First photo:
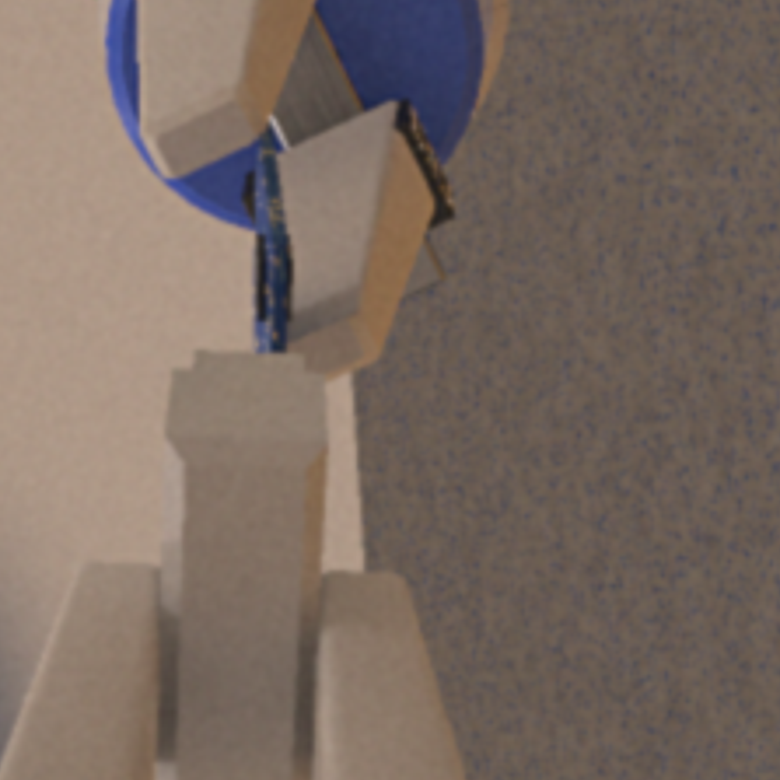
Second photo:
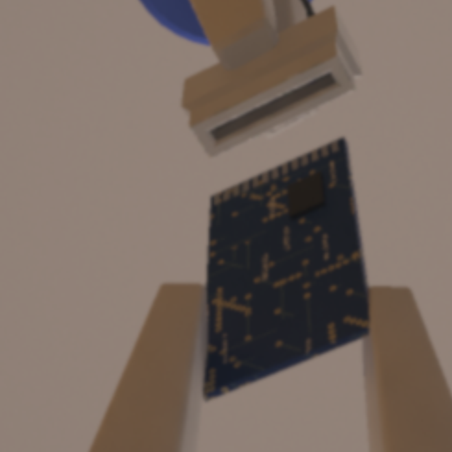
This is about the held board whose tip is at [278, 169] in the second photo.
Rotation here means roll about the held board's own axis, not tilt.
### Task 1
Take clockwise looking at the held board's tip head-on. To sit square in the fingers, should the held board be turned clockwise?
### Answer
No
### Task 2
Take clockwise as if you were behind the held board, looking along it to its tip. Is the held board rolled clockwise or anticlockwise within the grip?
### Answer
Anticlockwise
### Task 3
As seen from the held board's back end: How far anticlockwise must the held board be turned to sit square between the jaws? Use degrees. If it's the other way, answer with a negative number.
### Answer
-28
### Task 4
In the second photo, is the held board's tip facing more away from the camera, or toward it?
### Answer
Away
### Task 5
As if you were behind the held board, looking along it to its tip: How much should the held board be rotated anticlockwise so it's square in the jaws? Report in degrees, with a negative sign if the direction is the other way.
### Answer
-28
